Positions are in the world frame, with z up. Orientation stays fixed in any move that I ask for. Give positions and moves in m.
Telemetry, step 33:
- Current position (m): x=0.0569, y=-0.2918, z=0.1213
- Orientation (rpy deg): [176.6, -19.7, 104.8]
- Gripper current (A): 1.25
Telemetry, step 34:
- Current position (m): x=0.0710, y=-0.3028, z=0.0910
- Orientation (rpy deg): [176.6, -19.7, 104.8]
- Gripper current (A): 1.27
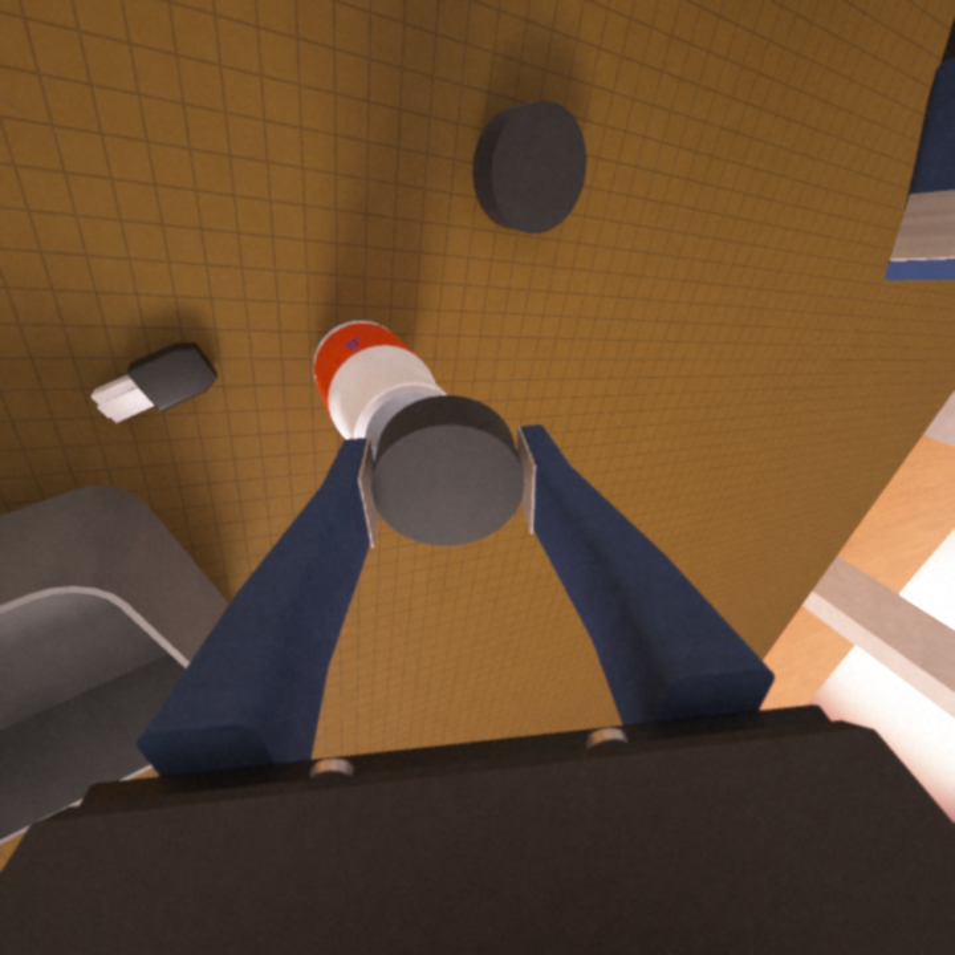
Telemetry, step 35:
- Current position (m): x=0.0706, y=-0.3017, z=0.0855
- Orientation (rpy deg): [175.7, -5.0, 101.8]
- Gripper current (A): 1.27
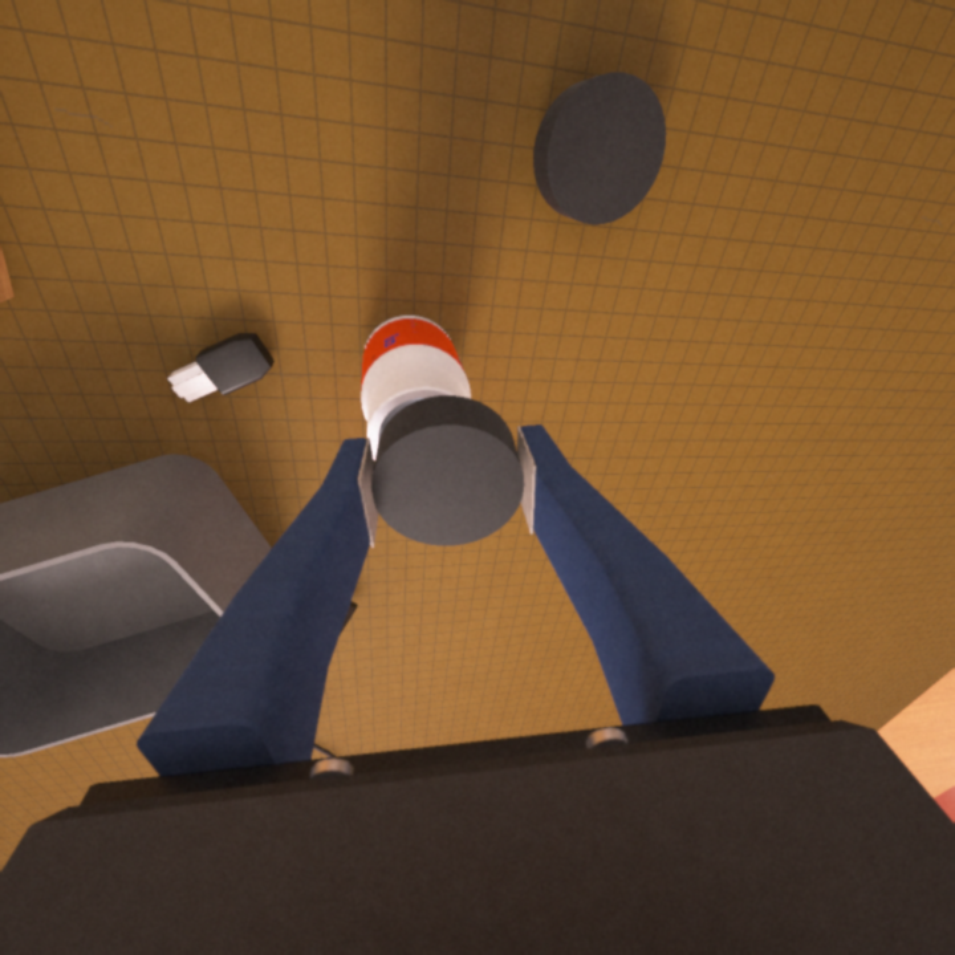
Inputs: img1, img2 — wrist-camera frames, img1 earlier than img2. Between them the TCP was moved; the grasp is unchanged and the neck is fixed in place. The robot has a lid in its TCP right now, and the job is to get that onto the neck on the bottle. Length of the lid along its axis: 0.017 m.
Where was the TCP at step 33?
x=0.0569, y=-0.2918, z=0.1213

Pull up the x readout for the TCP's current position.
0.0706 m

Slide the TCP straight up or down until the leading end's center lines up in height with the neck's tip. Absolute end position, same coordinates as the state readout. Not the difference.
x=0.0706, y=-0.3017, z=0.0724
